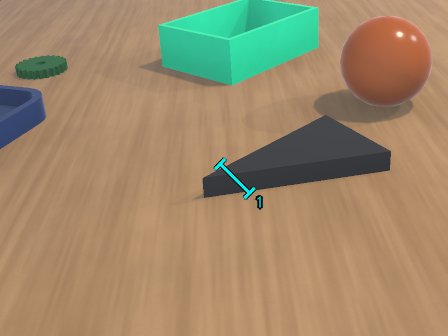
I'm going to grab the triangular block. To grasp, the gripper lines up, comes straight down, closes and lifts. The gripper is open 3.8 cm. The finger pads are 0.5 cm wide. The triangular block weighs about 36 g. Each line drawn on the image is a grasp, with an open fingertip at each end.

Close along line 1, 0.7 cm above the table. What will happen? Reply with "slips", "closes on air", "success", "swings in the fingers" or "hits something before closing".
success
